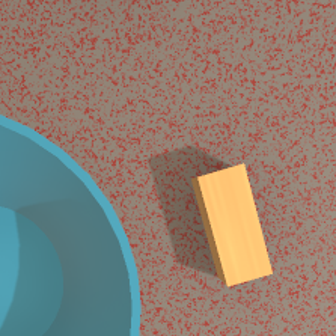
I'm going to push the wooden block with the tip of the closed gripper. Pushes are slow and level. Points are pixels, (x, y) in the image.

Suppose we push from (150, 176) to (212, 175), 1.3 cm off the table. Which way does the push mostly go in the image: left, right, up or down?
right

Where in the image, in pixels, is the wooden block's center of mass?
(230, 224)

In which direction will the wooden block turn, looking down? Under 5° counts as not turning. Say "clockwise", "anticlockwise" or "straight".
clockwise
